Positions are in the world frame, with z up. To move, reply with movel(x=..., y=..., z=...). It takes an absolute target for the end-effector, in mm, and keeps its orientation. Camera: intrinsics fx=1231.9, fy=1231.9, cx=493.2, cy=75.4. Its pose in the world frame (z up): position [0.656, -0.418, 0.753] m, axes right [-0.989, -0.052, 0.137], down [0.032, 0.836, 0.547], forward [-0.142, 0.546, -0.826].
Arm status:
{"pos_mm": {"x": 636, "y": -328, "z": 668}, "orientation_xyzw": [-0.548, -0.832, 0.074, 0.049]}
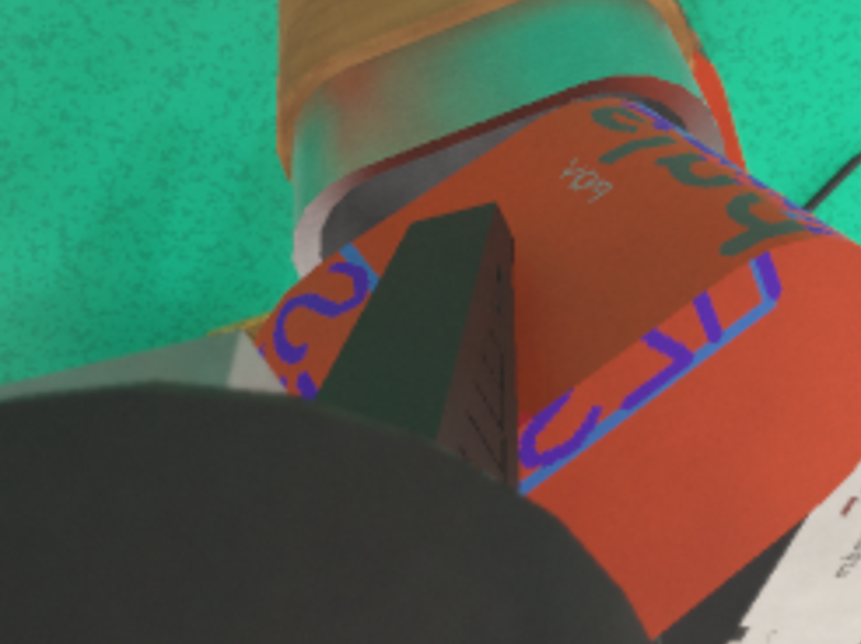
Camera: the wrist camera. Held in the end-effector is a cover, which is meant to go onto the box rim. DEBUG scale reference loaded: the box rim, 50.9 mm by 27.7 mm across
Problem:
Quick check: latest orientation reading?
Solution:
[-0.548, -0.832, 0.074, 0.049]
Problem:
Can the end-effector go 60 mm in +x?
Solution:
movel(x=696, y=-328, z=668)
